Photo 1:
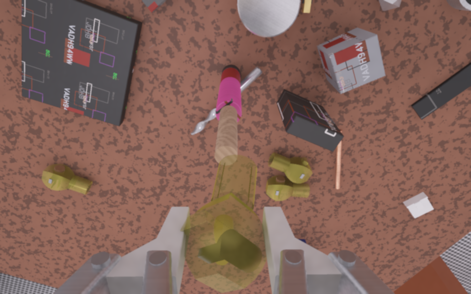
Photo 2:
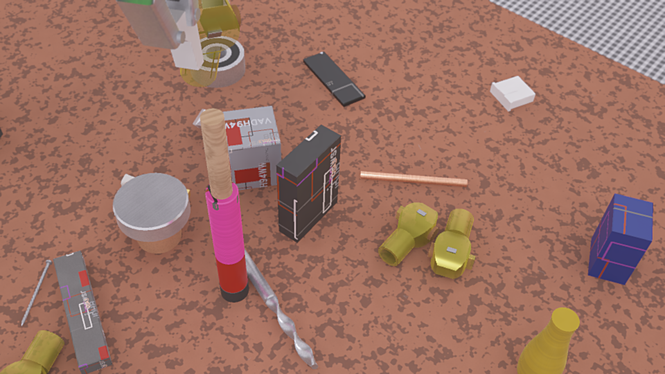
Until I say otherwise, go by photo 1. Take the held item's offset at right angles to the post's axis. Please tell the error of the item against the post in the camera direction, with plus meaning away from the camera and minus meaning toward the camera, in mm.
-6.6 mm
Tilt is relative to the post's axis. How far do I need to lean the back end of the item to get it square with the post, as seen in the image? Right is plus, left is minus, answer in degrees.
6°
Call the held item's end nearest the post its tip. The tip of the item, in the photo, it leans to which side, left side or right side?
right
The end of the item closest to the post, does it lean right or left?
It leans right.
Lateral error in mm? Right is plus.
5.6 mm
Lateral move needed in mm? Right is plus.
-5.6 mm
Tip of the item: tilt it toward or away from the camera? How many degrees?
Away, 15°
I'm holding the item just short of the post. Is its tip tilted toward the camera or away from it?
Toward the camera.
